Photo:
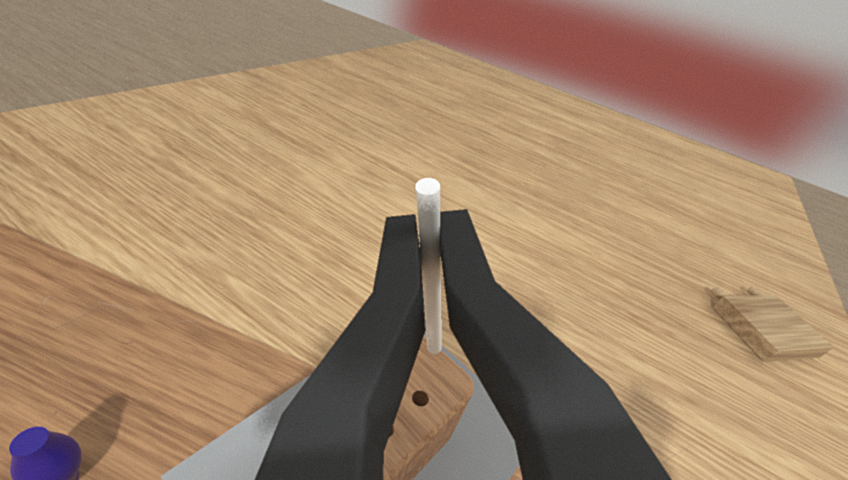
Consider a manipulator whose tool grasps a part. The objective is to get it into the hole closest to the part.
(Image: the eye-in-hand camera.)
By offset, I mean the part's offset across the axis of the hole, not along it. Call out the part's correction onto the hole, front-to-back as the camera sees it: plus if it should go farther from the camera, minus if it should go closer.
-3.6 mm

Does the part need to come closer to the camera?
Yes.

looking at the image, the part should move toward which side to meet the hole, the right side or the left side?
the right side

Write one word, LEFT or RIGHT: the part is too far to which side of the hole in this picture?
LEFT

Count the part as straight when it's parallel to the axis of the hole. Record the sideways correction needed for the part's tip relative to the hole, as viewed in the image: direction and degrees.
Left, 10°

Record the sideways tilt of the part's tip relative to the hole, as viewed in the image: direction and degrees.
Right, 10°

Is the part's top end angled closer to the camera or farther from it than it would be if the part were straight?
It's angled closer to the camera.
